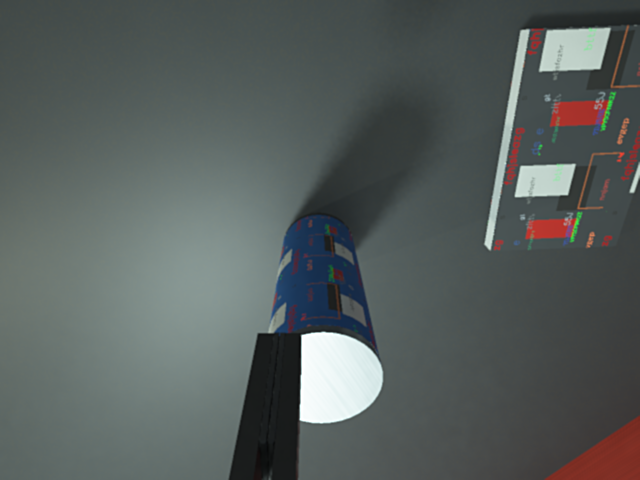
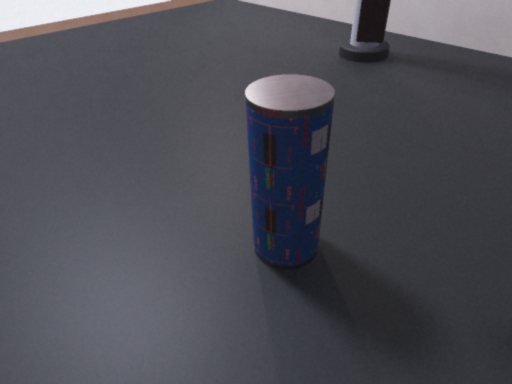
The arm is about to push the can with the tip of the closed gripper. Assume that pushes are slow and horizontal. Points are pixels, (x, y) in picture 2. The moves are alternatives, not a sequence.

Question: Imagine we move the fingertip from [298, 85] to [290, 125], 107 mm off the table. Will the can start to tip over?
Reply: Yes.

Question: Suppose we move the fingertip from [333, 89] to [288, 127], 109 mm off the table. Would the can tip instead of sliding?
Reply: Yes
